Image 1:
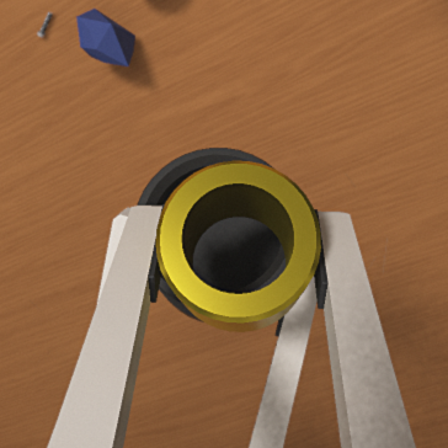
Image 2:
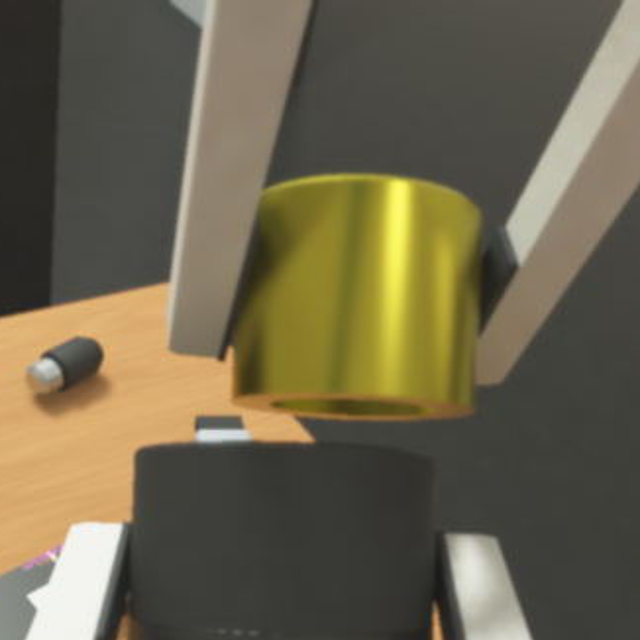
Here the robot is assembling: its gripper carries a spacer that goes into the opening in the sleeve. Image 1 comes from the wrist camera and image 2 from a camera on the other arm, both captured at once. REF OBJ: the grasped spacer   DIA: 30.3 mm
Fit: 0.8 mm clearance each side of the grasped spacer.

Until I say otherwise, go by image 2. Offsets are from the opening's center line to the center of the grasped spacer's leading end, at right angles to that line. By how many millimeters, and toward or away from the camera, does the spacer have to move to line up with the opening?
8 mm away from the camera.

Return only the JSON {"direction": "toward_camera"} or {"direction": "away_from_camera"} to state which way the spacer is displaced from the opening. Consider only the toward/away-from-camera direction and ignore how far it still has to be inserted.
{"direction": "toward_camera"}

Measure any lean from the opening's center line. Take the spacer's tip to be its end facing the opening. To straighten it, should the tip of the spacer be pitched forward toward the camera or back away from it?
The tip should be pitched forward toward the camera.

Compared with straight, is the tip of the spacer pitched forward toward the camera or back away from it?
The tip is pitched back away from the camera.

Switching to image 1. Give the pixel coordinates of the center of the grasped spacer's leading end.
[239, 261]

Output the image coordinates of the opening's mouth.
[216, 224]

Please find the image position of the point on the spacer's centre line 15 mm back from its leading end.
[238, 247]

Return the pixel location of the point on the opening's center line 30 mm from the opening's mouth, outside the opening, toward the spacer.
[207, 179]

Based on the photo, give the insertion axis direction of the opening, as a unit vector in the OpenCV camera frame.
[0.05, 0.36, 0.93]

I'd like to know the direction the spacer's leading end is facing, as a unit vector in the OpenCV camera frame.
[0.04, 0.32, 0.95]

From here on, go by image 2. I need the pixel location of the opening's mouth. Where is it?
[284, 455]

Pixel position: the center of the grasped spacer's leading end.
[350, 408]

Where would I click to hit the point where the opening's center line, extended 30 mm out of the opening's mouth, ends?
[290, 236]

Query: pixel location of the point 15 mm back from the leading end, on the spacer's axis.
[356, 289]

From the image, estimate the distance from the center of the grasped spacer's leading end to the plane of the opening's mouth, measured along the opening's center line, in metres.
0.005

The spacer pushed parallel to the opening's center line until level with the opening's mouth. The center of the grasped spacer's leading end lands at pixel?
[349, 451]

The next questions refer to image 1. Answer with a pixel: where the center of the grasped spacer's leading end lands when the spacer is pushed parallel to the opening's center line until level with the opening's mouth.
[239, 267]
